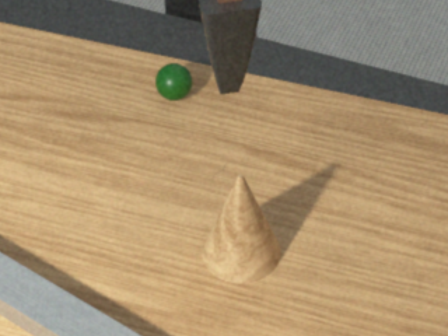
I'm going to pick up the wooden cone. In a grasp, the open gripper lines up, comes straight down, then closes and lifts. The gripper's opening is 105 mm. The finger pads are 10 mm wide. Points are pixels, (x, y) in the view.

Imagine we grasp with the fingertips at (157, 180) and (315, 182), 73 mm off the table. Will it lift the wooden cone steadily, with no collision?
Yes.
